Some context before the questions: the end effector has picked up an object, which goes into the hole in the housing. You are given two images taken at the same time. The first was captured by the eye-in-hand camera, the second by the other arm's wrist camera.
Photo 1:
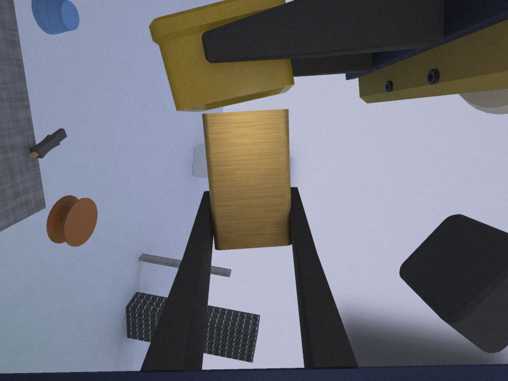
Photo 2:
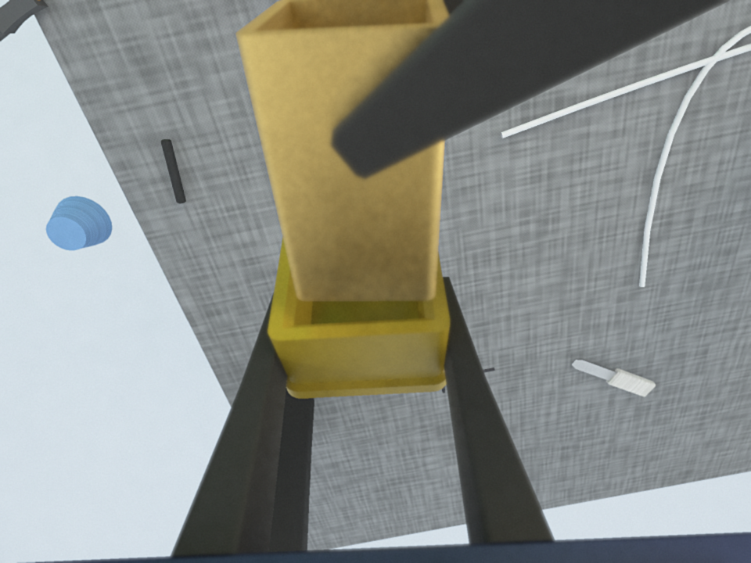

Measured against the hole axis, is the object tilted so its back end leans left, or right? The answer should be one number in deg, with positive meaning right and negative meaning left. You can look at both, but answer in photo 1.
-9
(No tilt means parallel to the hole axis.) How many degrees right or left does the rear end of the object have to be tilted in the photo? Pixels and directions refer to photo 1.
9° right.
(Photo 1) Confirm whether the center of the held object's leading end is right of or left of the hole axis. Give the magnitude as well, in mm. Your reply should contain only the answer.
Right, 1.4 mm
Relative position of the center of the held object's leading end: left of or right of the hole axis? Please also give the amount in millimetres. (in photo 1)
Right, 1.4 mm
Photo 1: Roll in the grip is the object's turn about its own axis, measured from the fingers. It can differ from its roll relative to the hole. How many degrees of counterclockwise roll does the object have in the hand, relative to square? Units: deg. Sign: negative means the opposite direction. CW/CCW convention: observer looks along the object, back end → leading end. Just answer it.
-4
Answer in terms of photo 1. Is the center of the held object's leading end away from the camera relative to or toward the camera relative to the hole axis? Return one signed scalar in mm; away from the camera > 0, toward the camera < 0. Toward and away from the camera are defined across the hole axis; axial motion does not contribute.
-3.1
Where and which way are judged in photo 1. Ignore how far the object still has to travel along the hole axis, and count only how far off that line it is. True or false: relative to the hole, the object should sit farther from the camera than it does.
True
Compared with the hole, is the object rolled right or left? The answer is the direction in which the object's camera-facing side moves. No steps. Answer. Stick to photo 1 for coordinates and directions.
Right
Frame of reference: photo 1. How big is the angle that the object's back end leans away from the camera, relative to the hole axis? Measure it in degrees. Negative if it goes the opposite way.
0
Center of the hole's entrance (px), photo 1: (238, 100)
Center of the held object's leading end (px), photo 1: (245, 112)
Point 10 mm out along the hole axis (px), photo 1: (244, 125)
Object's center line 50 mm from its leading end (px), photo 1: (252, 232)
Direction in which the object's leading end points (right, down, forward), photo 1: [-0.06, -0.97, -0.24]
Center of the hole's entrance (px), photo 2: (358, 267)
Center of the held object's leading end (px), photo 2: (368, 257)
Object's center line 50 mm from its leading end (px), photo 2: (350, 12)
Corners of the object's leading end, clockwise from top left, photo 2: (316, 222), (429, 221), (435, 300), (294, 300)
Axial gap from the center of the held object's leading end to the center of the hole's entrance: 5.0 mm
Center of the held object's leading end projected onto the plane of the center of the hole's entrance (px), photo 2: (370, 271)
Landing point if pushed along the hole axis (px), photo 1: (242, 99)
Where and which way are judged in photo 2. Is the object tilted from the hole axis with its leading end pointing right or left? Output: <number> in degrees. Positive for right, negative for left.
-1
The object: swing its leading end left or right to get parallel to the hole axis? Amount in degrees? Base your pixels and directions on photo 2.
Right, 1°
